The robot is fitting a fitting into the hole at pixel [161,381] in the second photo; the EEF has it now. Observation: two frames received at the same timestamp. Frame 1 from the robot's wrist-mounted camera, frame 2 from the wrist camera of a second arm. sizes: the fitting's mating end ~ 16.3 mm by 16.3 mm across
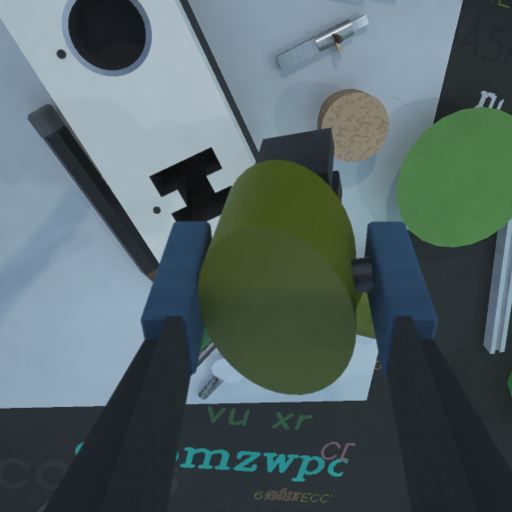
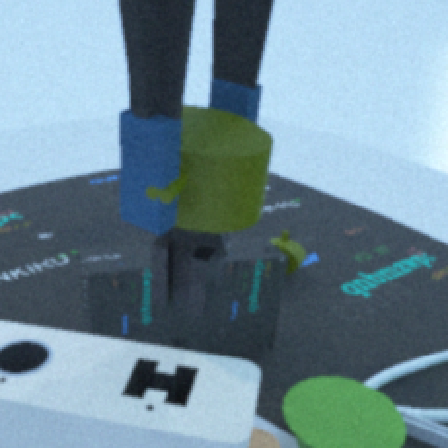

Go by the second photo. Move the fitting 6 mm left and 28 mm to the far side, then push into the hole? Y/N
No. That move goes the wrong way. Swing the fitting's tail end 17° to the far side, pivoting on its tip. Roll it 10° counterclockwise, as seen from its tail end. Move the fitting 6 mm left and 28 mm to the near side. Then guide it straight in.

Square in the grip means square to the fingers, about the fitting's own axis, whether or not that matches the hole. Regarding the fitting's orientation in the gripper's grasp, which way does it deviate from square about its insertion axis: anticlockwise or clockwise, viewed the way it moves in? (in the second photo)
Anticlockwise
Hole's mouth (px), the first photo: (196, 191)
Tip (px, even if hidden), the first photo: (303, 163)
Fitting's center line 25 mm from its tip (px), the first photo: (294, 218)
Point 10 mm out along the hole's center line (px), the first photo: (196, 205)
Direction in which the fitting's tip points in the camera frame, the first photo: [0.10, -0.61, 0.79]
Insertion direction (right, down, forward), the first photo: [-0.16, -0.48, 0.86]
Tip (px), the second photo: (187, 294)
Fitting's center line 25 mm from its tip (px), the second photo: (191, 229)
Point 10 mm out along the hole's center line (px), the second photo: (162, 351)
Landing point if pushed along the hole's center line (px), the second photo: (184, 329)
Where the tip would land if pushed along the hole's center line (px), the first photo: (294, 148)
